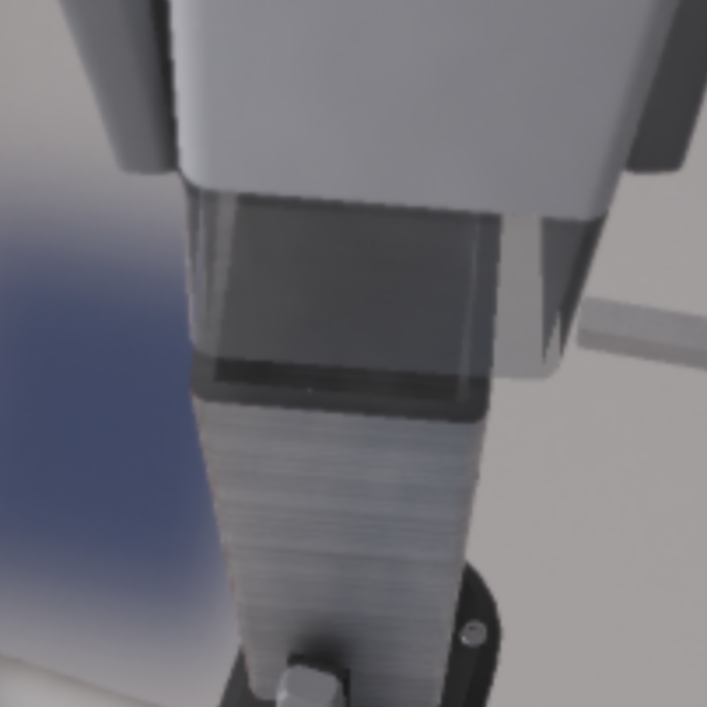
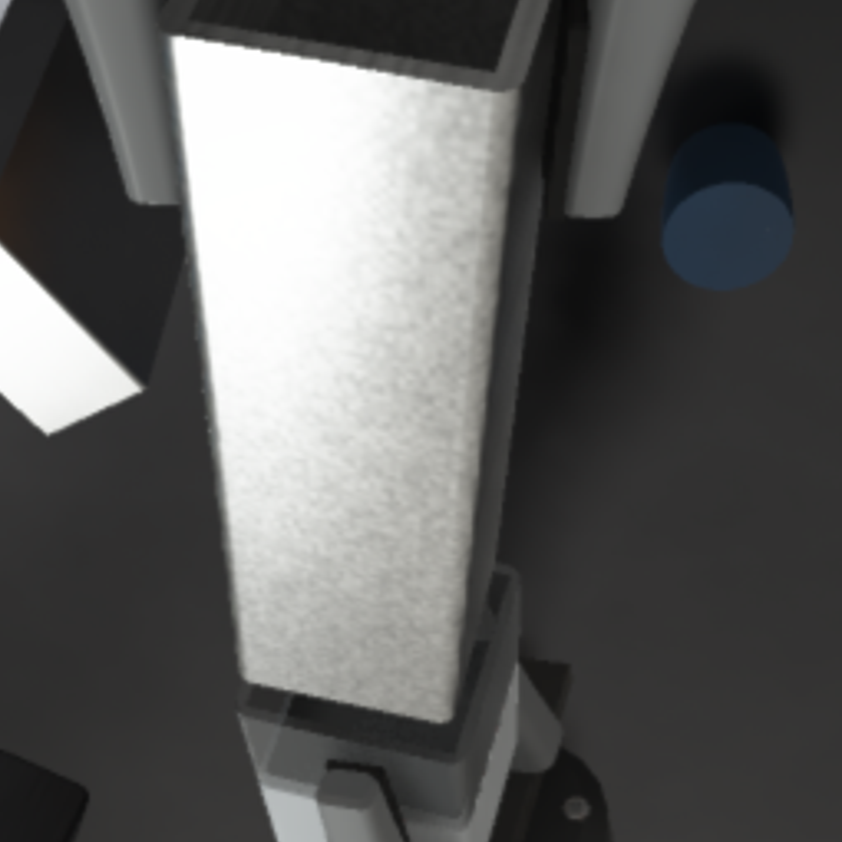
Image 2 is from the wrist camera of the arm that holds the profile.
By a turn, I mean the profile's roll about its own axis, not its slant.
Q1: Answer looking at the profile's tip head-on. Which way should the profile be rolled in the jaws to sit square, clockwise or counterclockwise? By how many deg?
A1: clockwise, 13 deg

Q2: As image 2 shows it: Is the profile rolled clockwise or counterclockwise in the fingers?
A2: clockwise

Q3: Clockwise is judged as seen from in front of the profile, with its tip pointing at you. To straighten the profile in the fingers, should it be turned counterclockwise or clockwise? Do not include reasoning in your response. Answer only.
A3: clockwise

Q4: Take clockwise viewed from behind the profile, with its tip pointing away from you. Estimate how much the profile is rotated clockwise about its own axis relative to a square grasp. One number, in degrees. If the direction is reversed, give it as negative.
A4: +13
